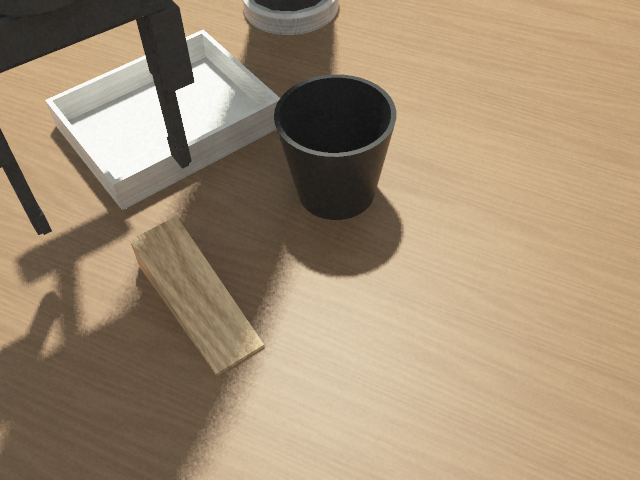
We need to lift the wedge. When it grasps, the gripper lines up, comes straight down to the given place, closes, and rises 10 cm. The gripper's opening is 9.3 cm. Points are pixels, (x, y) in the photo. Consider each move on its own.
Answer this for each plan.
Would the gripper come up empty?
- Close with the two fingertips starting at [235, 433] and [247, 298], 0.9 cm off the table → Yes
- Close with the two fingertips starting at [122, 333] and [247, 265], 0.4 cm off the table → No
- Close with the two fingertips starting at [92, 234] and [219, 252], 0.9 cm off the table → Yes
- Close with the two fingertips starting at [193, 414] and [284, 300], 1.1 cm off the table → Yes
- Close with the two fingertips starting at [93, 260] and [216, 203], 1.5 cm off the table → Yes
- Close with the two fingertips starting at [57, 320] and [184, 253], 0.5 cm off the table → Yes
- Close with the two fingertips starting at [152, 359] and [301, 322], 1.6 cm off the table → Yes
